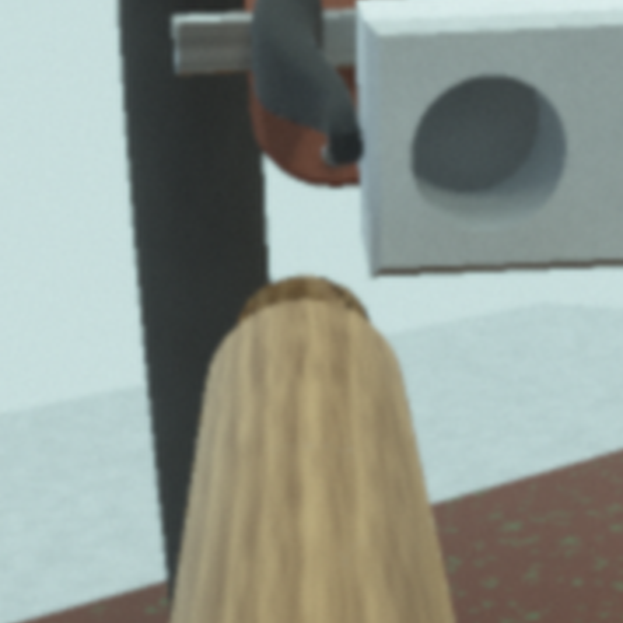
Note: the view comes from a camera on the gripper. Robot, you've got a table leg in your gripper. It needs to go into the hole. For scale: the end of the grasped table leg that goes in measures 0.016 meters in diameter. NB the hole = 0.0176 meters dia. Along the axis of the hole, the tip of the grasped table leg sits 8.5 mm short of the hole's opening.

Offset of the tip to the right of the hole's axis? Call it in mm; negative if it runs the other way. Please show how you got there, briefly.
Tip at x=304, y=340, hole at x=488, y=154
Gap along the axis ≈ 8.5 mm
Pushed straight in, it lands at x=302, y=319
Its miss has a component of 180.5 px left
Scale that way ≈ 8.69 px/mm
Offset = 180.5 / 8.69 = 20.8 mm
Answer: -20.8

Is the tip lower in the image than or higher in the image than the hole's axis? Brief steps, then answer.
Tip at x=304, y=340, hole at x=488, y=154
Gap along the axis ≈ 8.5 mm
Pushed straight in, it lands at x=302, y=319
Its miss has a component of 164.7 px toward the bottom of the picture
Scale that way ≈ 8.55 px/mm
Offset = 164.7 / 8.55 = 19.3 mm
Answer: Lower

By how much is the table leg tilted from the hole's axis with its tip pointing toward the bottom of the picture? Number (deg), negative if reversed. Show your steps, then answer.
Tip at x=304, y=340
50 mm back along its center line: x=308, y=504
If it were straight, that would be at x=313, y=519
The difference has a component of 15.1 px toward the top of the picture
At about 10.89 px/mm, that's 15.1 / 10.89 = 1.4 mm
Its tail end leans asin(1.4 / 50) = 2° that way, so its tip points toward the bottom of the picture
Answer: +2

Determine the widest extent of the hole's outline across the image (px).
160

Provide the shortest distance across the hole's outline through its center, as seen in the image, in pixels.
151

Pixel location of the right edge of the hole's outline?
x=566, y=154

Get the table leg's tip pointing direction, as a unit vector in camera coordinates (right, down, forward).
[0.01, -0.37, 0.93]

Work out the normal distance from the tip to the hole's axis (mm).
28.3
